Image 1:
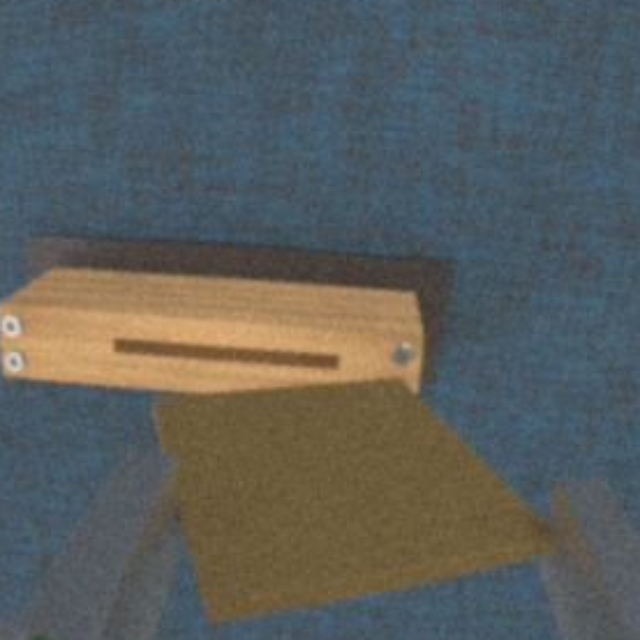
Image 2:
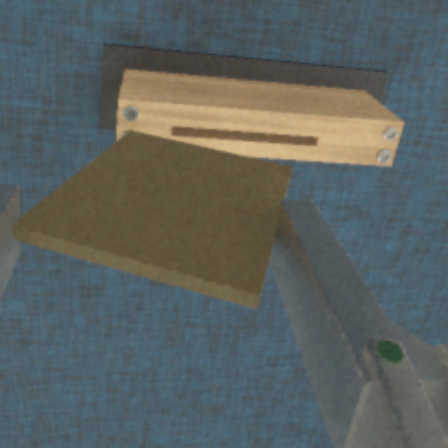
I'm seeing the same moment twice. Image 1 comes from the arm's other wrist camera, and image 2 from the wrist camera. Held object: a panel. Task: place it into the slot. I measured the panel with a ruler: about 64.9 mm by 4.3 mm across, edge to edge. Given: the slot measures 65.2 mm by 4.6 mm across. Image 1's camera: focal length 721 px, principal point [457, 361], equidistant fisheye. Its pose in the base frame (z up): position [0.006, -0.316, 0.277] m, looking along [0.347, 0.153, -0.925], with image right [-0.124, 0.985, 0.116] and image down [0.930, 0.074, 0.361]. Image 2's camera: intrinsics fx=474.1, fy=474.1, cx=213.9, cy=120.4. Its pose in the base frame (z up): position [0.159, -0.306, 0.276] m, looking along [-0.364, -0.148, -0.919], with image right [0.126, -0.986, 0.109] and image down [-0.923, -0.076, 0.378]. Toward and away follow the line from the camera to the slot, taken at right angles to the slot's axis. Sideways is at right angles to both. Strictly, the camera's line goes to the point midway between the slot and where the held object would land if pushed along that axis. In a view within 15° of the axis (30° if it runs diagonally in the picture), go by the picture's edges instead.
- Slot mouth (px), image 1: [223, 353]
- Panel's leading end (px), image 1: [281, 394]
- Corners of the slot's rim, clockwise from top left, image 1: [113, 337], [339, 355], [338, 370], [113, 353]
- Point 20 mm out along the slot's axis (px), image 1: [208, 381]
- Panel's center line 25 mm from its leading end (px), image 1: [310, 441]
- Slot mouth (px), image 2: [246, 136]
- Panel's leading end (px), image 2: [208, 152]
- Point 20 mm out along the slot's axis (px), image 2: [254, 157]
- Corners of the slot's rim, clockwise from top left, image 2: [171, 126], [318, 137], [316, 146], [170, 135]
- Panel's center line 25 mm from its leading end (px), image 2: [189, 179]
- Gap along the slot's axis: 2.13 cm
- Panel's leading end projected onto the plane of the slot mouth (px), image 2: [203, 130]
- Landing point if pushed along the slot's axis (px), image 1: [289, 363]
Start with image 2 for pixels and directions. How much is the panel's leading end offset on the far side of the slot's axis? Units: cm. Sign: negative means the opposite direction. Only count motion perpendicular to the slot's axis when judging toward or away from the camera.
-0.88
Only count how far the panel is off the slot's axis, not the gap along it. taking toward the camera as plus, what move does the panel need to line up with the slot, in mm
-8.8 mm
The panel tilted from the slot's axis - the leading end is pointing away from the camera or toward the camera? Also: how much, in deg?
10 deg away
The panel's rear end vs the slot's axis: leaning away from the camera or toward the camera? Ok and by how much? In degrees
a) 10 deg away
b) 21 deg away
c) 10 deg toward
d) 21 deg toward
c
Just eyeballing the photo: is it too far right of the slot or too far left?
It's too far left.
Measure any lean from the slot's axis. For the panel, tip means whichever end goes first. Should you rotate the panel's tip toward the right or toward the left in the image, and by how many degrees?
Toward the left, 19°
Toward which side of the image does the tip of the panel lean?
Right
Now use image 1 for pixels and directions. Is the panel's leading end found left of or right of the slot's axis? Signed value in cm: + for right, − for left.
1.82
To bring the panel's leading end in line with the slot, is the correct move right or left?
Left
